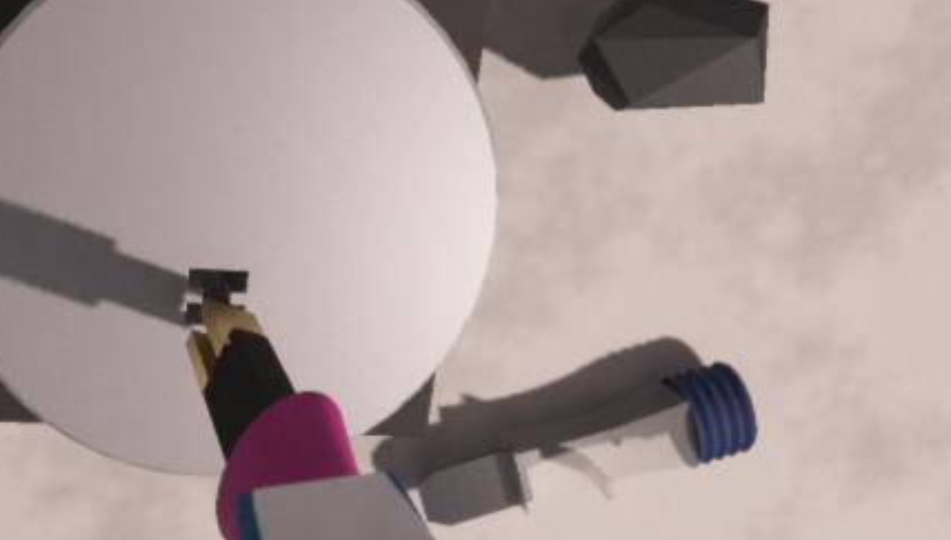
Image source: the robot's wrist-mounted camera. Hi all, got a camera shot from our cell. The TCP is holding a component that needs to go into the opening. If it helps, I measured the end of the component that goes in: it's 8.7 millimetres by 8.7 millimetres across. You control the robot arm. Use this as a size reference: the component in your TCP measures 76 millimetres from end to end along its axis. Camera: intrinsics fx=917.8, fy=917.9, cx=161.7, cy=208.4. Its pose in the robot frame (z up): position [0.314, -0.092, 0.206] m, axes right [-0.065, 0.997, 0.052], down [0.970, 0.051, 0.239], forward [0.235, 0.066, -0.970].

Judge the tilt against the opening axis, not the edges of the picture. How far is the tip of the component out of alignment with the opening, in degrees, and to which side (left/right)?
3 degrees, left
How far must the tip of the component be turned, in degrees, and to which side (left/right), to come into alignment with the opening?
3 degrees, right
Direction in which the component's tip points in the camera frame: [-0.12, -0.32, 0.94]
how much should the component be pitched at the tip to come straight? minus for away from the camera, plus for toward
-6°
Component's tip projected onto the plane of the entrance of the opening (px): (214,314)
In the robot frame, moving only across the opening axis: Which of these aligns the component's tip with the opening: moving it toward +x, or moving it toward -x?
-x
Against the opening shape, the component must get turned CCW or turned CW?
CCW
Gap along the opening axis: 6.4 mm
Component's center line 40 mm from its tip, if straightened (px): (256,447)
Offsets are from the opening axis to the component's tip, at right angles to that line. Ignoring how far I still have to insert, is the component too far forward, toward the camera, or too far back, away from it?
It's too far back.
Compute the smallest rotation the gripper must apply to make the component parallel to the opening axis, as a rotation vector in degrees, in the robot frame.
[4, -4, 0]
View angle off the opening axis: 20°
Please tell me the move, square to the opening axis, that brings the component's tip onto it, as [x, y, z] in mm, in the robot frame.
[-2.9, 0.0, 0.0]
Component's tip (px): (219,327)
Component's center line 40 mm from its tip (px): (278,469)
